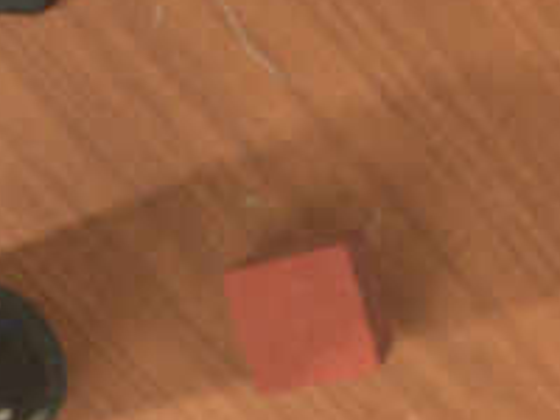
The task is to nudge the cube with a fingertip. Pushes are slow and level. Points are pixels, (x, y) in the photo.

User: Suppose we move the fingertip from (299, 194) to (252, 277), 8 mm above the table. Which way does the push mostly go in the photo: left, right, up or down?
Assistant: down

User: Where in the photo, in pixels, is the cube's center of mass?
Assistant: (312, 310)

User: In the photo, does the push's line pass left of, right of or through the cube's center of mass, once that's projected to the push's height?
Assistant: Left of it

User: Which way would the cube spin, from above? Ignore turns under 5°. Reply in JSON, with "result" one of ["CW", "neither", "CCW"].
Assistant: {"result": "CCW"}
